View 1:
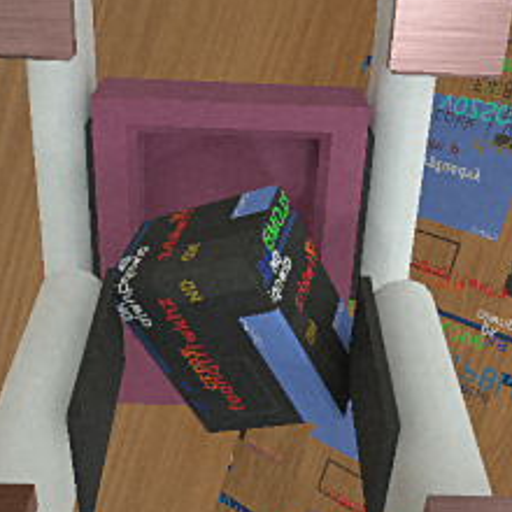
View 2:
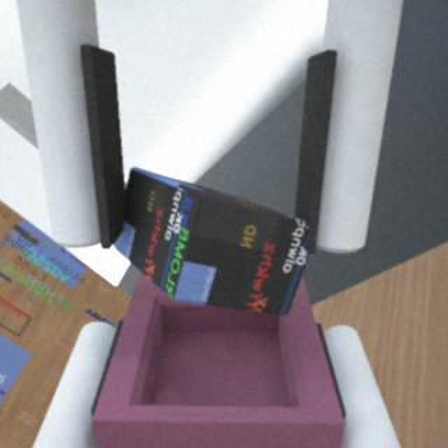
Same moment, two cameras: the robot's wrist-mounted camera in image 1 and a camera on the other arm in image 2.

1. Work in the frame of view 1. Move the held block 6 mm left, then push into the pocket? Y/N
No. Tilt the held block's tail end 16 degrees right and 16 degrees toward the camera, pivoting on its leading end. Roll it 28 degrees clockwise, as seen from its tail end. Then make that move, and push it straight in.

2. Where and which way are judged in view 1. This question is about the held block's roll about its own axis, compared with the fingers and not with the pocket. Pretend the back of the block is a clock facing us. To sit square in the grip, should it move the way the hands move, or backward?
It should move the way the hands move, 30°.

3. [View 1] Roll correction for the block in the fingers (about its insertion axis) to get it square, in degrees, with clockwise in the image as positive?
30°
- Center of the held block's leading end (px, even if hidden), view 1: (256, 280)
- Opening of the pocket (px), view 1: (226, 243)
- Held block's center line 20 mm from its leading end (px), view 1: (225, 355)
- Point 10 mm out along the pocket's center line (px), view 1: (224, 264)
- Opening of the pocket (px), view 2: (220, 343)
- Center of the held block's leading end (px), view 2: (195, 281)
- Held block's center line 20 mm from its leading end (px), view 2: (218, 197)
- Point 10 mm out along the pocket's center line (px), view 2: (221, 310)
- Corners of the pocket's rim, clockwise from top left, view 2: (160, 299), (281, 301), (300, 401), (138, 399)
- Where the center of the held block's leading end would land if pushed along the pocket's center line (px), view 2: (196, 344)
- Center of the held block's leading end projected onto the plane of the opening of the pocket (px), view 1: (256, 239)

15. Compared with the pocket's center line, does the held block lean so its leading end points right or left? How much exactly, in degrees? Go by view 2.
Left, 16 degrees

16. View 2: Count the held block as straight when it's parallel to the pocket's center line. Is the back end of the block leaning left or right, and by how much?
Right, 16°
